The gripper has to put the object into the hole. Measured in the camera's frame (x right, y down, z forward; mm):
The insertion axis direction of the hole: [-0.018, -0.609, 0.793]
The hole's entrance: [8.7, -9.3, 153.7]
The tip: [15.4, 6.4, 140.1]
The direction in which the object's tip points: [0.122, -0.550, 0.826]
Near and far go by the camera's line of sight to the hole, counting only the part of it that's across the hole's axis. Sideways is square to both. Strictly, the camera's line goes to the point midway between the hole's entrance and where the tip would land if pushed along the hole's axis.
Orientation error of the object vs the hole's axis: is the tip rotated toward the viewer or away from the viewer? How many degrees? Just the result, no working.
5° away
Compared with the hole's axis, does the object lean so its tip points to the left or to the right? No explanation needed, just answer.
right
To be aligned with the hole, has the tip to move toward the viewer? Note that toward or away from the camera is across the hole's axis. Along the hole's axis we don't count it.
yes
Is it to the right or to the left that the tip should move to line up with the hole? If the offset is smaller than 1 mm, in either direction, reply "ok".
left
